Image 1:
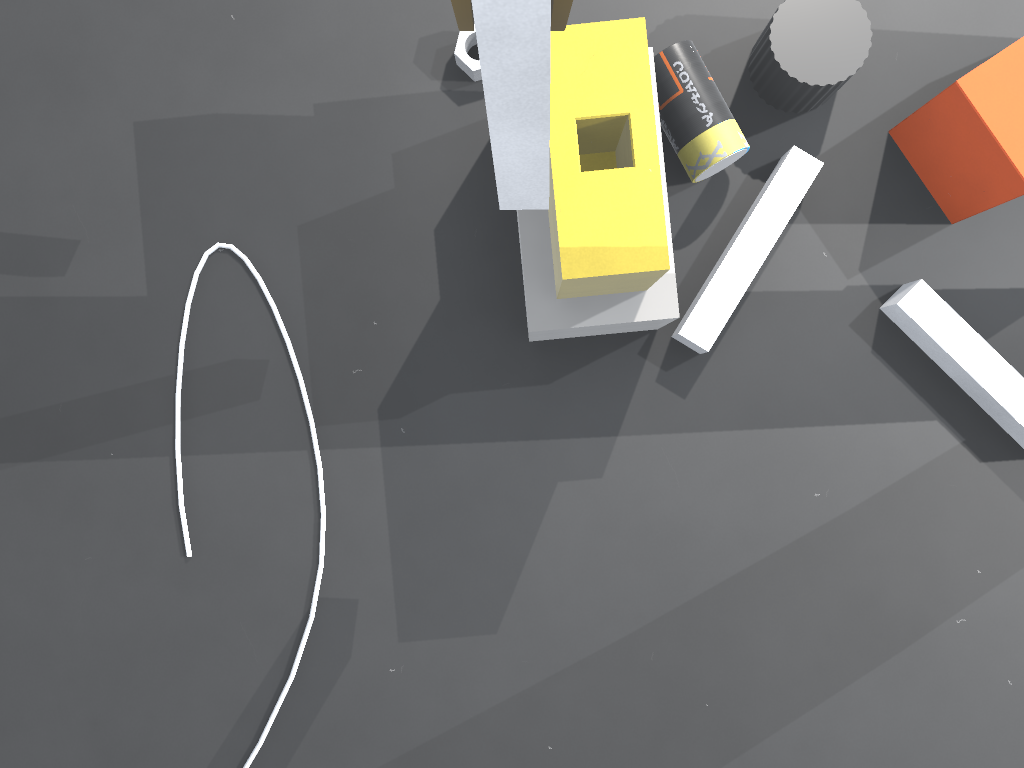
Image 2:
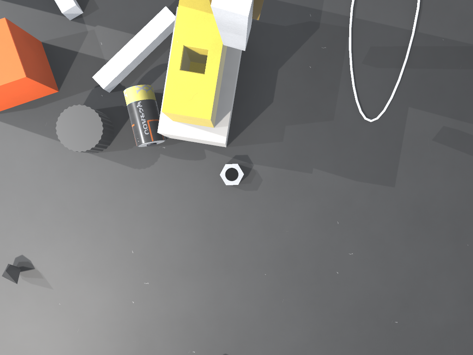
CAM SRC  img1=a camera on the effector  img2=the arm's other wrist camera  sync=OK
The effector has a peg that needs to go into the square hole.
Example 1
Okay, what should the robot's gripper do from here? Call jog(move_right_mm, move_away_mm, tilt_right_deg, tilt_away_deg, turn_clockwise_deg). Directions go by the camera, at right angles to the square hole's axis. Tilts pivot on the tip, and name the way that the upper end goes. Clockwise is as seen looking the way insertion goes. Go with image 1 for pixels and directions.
jog(21.7, 21.3, 3, -12, -5)
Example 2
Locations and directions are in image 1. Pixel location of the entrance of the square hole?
(604, 142)
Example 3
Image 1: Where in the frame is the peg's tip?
(524, 187)
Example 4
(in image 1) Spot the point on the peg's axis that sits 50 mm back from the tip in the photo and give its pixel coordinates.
(517, 75)
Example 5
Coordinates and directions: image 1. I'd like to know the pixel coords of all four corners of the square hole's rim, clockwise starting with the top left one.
(576, 119), (628, 114), (633, 166), (581, 171)
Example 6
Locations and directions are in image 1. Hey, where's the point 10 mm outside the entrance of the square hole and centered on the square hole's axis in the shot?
(608, 130)
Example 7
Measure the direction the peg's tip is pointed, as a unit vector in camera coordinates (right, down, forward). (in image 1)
[0.05, 0.23, 0.97]
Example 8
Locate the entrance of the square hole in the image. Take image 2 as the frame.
(194, 59)
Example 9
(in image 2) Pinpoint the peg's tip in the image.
(237, 36)
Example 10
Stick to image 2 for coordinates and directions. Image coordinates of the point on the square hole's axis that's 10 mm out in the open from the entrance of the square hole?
(192, 54)
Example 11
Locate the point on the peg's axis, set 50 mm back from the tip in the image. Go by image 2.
(236, 17)
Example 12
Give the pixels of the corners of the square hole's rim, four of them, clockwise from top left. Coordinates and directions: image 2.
(184, 45), (208, 49), (204, 73), (180, 69)
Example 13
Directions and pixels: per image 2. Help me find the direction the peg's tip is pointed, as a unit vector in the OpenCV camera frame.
[0.01, -0.24, 0.97]
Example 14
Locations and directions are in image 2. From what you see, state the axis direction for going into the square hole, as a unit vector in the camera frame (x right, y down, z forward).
[-0.01, -0.03, 1.00]
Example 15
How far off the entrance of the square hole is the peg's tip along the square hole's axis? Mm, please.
12.4 mm
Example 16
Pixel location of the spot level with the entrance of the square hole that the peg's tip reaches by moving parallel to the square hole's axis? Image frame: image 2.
(236, 43)
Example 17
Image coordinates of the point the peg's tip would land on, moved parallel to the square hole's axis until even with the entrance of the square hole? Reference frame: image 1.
(524, 199)
